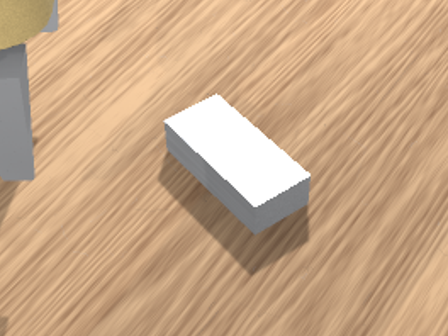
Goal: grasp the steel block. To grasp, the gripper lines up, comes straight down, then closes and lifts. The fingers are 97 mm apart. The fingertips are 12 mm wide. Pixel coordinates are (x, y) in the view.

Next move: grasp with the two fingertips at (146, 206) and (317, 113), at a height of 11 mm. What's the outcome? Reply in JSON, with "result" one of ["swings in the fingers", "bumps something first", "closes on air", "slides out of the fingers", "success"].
{"result": "success"}
